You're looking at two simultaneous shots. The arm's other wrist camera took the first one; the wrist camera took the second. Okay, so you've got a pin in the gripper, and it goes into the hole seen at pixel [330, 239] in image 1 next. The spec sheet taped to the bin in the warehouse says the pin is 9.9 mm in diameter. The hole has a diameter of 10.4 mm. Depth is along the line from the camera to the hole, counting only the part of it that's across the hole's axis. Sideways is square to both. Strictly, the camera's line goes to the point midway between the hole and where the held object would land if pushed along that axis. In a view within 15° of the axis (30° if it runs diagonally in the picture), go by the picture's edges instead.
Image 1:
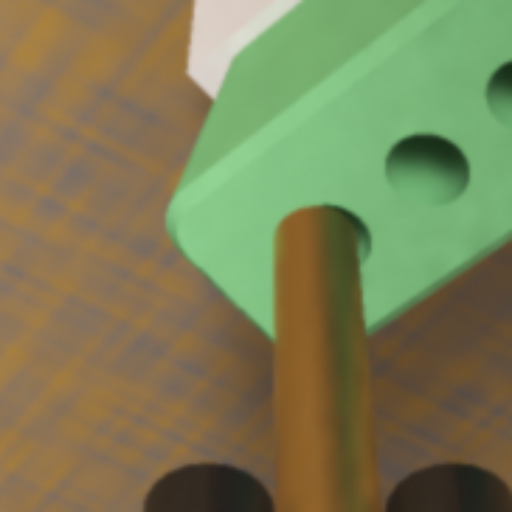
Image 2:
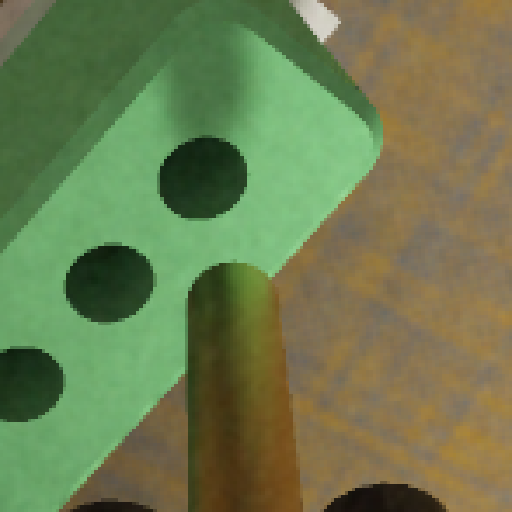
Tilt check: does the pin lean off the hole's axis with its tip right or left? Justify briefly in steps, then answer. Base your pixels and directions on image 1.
Tip at [314, 236]
30 mm back along its center line: [324, 420]
If it were straight, that would be at [266, 413]
The difference has a component of 57.3 px right
At about 10.15 px/mm, that's 57.3 / 10.15 = 5.6 mm
Its rear end leans asin(5.6 / 30) = 11° that way, so its tip points left
Final answer: left
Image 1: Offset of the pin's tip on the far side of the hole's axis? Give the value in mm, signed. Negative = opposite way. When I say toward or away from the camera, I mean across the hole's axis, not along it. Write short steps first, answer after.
Image 1: tip at [314, 236], hole at [330, 239]
Image 2: tip at [232, 298], hole at [203, 179]
Let g be the gap along the axis, d the offset away from image 1's camera, and s the offset to the right in image 1
s ≈ -1.9 mm
In image 1 it looks 0.2 mm out along the axis: 0.59 g + 0.81 d + 0.01 s = 0.2
In image 2 it looks 13.0 mm out along the axis: 0.46 g - 0.76 d - 0.46 s = 13.0
Solving: g = 12.2 mm, d = -8.6 mm
Final answer: -8.6
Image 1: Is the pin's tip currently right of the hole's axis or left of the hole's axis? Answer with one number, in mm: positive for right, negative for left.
-1.9
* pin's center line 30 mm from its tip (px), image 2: [242, 462]
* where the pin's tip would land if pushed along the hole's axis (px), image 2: [209, 247]
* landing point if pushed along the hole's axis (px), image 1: [330, 179]
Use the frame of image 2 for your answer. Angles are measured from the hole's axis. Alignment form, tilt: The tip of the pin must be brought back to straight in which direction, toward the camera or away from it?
The tip must be brought back 4° toward the camera.
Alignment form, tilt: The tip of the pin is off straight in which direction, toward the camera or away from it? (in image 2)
The tip is off straight by 4° away from the camera.
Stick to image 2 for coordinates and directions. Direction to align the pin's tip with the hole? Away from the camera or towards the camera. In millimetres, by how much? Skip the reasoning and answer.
towards, 8.4 mm
